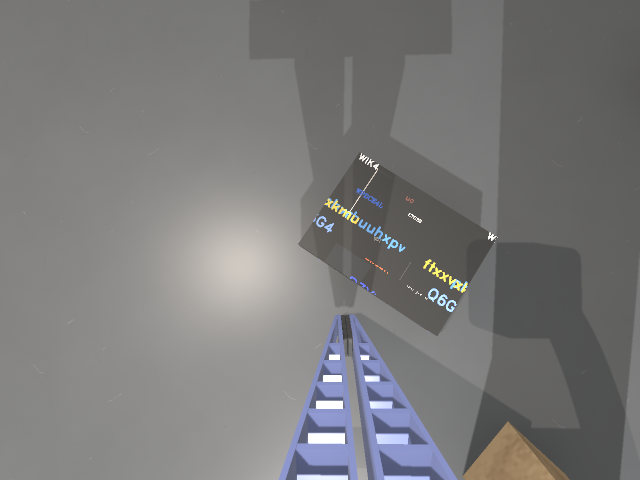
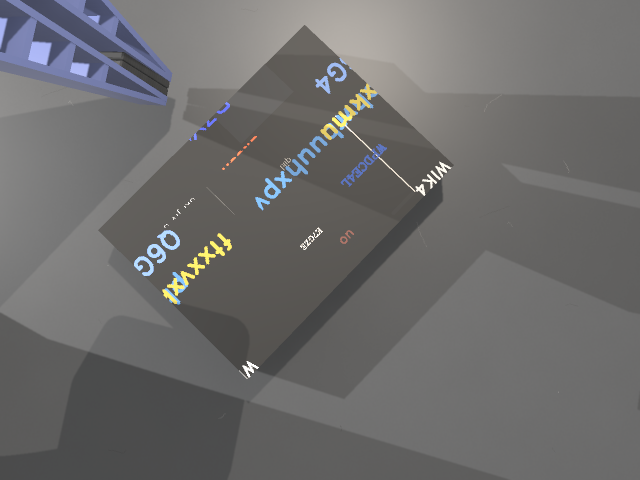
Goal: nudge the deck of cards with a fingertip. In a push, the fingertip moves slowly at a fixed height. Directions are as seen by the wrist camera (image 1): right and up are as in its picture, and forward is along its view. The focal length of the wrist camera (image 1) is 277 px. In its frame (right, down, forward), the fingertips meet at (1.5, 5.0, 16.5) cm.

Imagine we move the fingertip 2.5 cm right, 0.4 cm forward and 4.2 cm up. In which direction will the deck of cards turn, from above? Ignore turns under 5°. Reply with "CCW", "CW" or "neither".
neither
